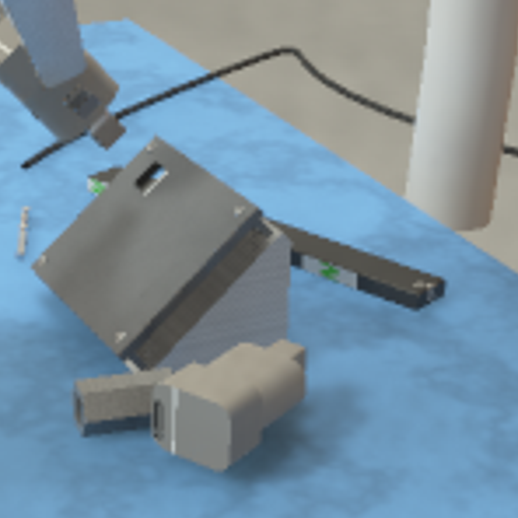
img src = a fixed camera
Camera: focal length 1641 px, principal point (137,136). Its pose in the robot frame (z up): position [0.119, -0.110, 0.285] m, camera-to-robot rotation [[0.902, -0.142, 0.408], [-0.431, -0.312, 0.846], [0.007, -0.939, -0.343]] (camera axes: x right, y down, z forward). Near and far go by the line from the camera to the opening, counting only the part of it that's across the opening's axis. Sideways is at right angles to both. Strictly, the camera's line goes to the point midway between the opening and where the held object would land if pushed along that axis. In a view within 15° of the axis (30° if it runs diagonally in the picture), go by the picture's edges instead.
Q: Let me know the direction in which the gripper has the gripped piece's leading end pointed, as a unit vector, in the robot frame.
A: [0.65, 0.00, -0.76]
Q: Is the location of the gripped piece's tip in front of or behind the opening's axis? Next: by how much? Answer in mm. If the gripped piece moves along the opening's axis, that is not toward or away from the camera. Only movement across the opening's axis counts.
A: Hard to tell from this view: probably between 6 mm in front and 5 mm behind. A closer look or another angle would help.
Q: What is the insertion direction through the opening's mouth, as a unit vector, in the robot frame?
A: [0.65, 0.00, -0.76]
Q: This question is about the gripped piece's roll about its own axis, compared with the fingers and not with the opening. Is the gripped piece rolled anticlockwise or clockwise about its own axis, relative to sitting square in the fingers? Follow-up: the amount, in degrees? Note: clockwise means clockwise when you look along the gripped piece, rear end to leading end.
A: Can't tell exactly from this view: somewhere between 46 deg clockwise and 6 deg anticlockwise. A closer look or another angle would help.
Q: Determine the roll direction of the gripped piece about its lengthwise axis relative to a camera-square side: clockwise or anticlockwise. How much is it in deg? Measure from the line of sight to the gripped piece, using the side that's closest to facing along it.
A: Hard to tell from this view: somewhere between 27 deg clockwise and 25 deg anticlockwise. I'd look again from closer, or from another side.
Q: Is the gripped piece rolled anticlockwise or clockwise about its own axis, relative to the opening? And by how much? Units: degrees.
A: Unclear from this view: probably between 42 deg clockwise and 10 deg anticlockwise. A closer look or another angle would help.
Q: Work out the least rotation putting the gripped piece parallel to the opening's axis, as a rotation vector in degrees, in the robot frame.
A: [0, 0, 0]
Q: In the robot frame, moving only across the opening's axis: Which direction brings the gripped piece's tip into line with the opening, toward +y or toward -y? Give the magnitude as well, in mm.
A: Unclear from this view: probably between 9 mm -y and 2 mm +y. A closer look or another angle would help.
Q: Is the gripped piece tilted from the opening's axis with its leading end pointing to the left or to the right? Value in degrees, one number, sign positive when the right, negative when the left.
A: 0
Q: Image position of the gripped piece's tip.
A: (111,136)
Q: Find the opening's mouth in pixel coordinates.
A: (150,177)
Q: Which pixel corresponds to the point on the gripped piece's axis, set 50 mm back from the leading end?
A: (30,51)
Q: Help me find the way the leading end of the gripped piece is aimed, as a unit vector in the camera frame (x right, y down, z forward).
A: [0.58, 0.62, 0.53]
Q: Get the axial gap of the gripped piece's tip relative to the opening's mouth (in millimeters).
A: 26 mm
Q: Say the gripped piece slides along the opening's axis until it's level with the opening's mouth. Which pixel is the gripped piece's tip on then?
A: (150,177)
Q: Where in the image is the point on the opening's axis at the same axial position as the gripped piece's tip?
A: (111,136)
